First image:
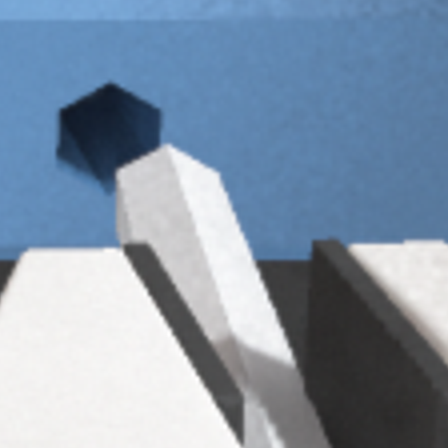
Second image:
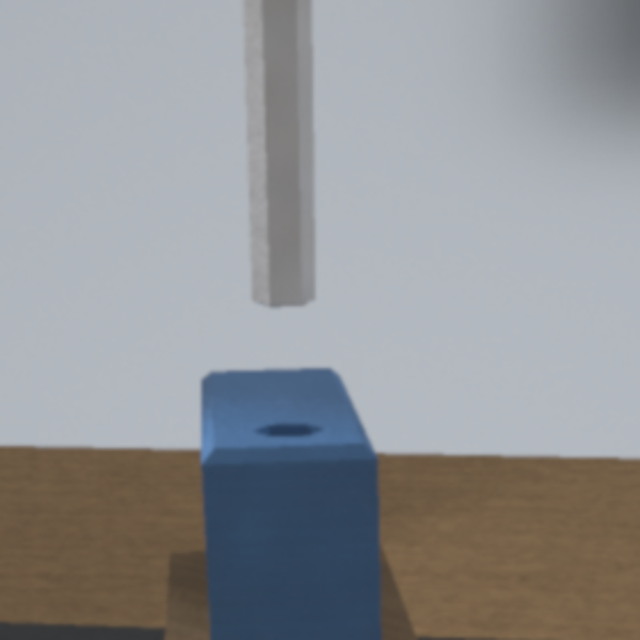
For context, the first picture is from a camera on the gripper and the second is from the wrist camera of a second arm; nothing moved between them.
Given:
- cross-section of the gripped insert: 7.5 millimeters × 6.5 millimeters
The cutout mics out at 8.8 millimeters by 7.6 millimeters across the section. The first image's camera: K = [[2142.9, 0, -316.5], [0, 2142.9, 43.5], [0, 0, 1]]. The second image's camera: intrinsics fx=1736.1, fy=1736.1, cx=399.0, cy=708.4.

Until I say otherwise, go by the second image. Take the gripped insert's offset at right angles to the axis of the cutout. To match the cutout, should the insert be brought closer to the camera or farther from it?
Closer
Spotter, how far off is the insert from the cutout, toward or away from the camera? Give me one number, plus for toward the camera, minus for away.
-1.3 mm
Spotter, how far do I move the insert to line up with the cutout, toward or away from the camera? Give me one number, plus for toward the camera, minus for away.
+1.3 mm
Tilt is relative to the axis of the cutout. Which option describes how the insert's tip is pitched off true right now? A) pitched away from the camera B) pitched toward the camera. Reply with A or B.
A
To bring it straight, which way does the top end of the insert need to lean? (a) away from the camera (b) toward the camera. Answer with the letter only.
a
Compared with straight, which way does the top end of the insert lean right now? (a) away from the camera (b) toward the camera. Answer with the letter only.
b
